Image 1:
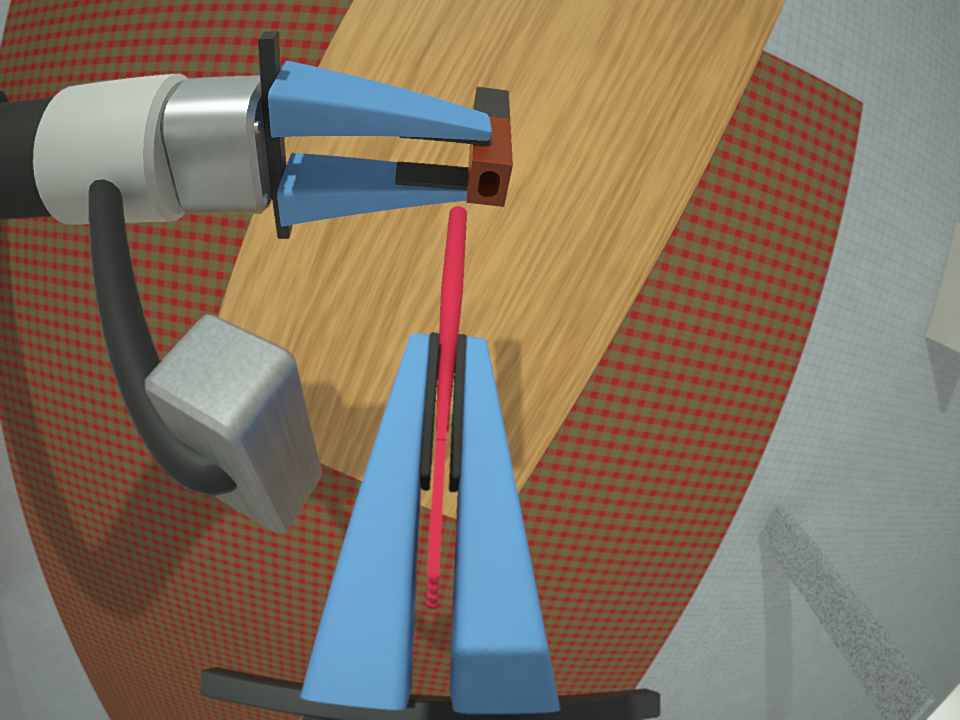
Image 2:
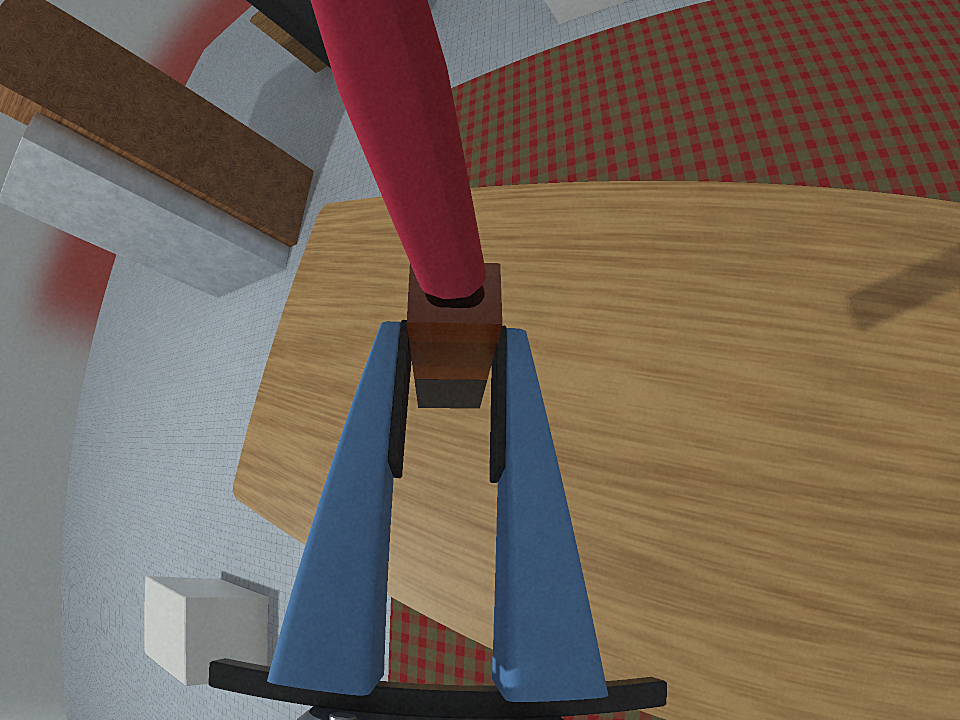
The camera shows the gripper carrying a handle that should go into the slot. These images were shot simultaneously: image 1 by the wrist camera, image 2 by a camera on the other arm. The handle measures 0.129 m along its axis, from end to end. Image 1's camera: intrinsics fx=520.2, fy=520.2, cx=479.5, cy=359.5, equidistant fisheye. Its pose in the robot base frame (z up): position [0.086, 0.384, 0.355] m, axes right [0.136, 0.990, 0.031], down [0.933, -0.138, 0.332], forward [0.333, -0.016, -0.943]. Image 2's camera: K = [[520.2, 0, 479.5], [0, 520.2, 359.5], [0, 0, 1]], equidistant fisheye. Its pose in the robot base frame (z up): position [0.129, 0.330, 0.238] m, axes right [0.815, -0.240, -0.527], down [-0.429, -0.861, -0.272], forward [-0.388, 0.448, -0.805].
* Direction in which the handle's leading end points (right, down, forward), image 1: [0.01, -0.71, 0.70]
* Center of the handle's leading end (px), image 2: [455, 288]
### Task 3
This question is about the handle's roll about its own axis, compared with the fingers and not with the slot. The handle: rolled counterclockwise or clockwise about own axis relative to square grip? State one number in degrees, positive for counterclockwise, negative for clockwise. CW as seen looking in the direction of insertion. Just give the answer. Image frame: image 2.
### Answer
0
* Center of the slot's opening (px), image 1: [488, 184]
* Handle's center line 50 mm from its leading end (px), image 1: [450, 305]
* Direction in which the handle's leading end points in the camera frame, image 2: [0.10, 0.35, 0.93]
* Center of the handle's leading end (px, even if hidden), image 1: [458, 214]
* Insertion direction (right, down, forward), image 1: [0.02, -0.82, 0.57]
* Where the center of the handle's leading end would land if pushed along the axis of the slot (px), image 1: [460, 180]
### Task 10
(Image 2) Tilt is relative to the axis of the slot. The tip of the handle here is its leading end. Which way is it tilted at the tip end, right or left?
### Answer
right
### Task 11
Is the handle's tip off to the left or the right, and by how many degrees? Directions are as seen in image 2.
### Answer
The right, 10°
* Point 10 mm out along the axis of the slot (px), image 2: [456, 267]
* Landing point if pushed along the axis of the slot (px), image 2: [452, 336]
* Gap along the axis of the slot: 20.5 mm
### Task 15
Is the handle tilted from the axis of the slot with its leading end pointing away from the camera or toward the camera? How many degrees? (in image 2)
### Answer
Away, 1°
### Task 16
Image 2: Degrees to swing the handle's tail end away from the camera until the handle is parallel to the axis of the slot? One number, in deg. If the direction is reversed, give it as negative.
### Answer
1
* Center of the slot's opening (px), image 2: [454, 291]
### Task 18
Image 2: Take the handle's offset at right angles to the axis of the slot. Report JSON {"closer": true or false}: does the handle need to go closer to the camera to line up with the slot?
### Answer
{"closer": false}
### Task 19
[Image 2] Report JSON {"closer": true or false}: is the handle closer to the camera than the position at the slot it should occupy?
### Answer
{"closer": true}
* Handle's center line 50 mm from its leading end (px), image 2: [381, 42]
